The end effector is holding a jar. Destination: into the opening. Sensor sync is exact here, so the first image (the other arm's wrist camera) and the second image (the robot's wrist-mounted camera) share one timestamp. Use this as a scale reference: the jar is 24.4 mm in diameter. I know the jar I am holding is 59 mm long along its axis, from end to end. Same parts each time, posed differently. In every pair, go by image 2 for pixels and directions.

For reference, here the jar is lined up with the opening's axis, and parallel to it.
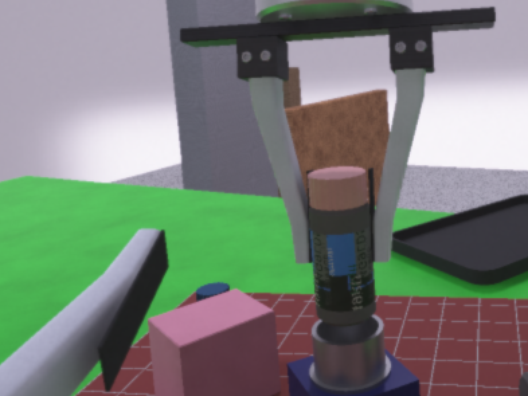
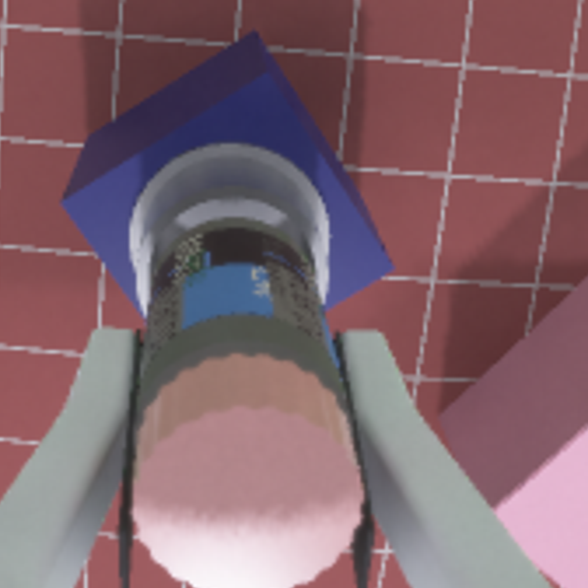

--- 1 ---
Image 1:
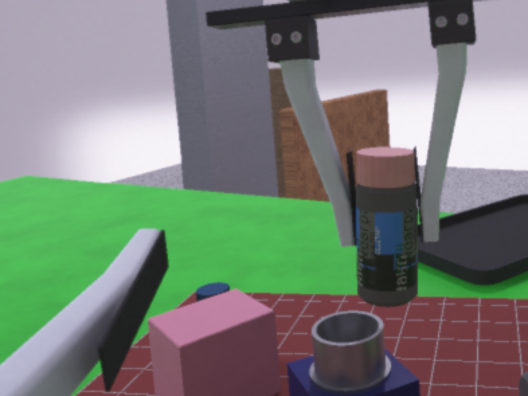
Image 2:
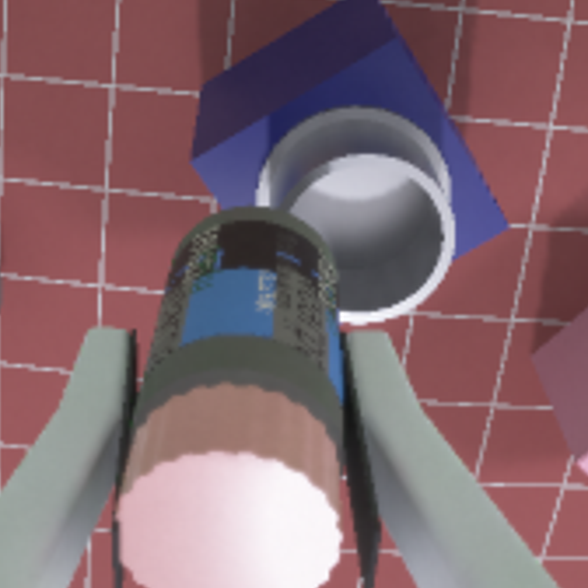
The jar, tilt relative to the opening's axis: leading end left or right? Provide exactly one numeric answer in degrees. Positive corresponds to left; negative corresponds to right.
-2.8
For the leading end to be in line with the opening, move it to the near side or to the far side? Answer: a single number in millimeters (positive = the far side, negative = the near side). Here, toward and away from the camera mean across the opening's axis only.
2.5
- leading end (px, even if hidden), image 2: (254, 275)
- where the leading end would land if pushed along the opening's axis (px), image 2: (254, 239)
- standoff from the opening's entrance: 12.9 mm

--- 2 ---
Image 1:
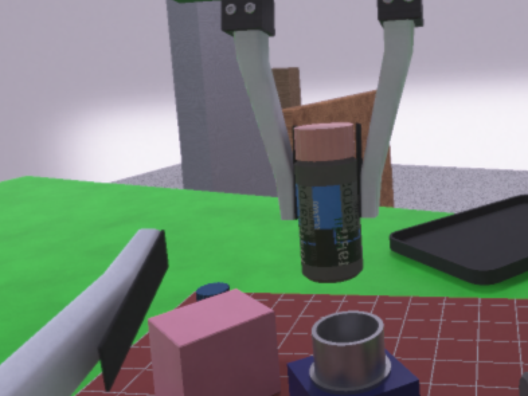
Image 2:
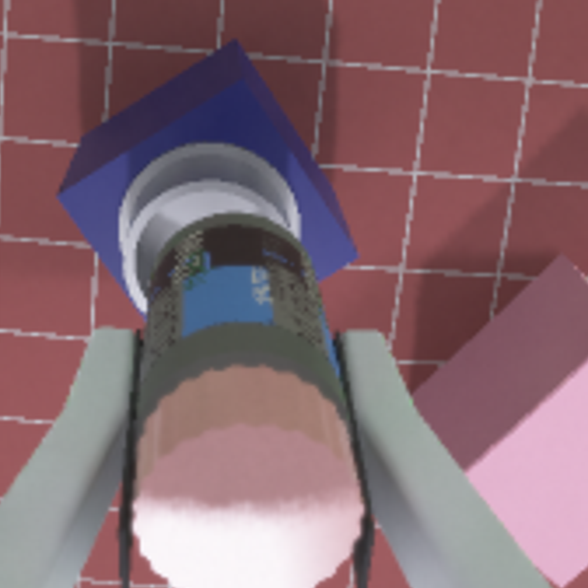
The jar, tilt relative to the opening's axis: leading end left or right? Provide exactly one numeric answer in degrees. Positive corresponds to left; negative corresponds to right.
0.0
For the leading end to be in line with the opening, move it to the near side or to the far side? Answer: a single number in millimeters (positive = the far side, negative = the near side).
5.7
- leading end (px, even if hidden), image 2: (232, 284)
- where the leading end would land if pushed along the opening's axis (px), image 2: (229, 230)
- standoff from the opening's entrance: 24.7 mm

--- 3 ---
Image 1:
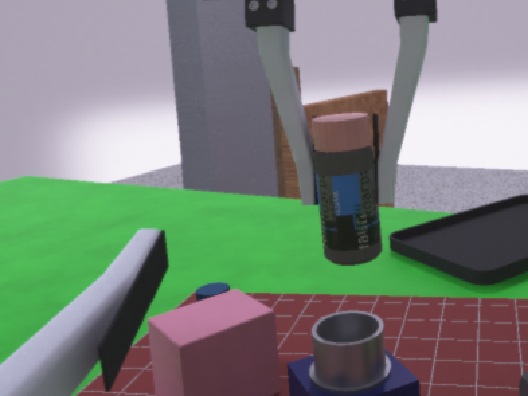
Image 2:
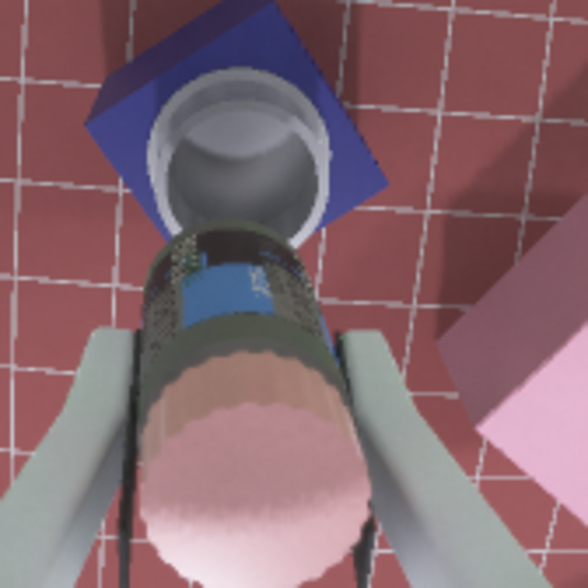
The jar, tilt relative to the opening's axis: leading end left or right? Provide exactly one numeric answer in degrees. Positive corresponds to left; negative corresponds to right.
1.8
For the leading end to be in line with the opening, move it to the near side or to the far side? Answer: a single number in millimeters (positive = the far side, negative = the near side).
-8.4
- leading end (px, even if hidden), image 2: (226, 292)
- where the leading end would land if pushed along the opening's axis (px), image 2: (223, 234)
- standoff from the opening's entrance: 26.4 mm
